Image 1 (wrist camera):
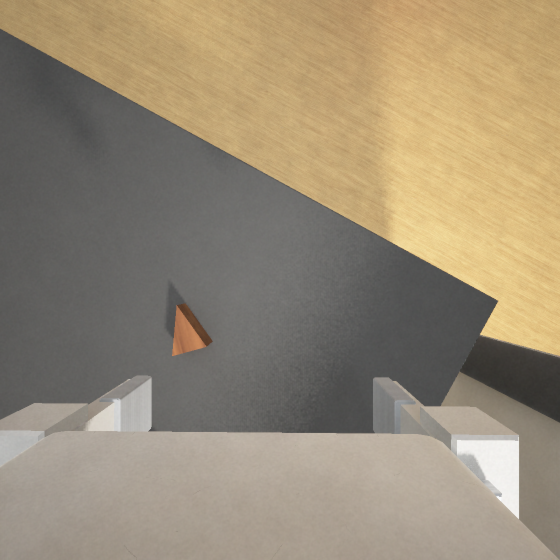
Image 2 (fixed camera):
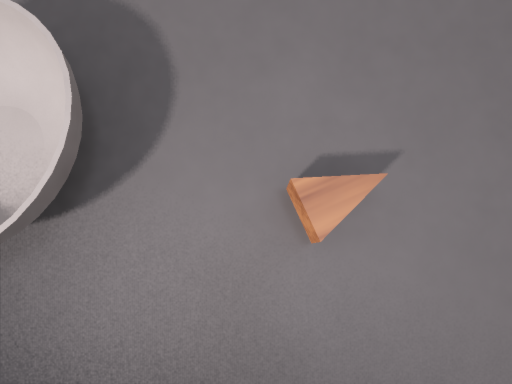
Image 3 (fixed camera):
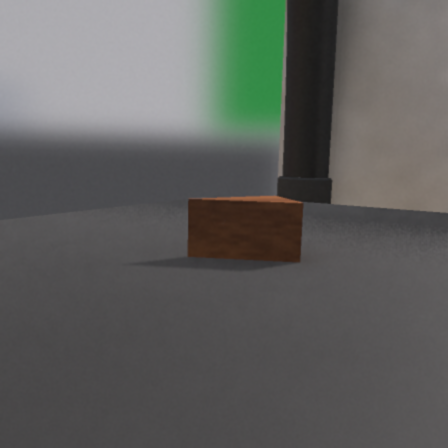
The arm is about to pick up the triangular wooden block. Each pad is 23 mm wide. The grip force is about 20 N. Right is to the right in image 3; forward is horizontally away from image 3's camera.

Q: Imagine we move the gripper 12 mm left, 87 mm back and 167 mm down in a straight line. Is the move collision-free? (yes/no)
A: yes
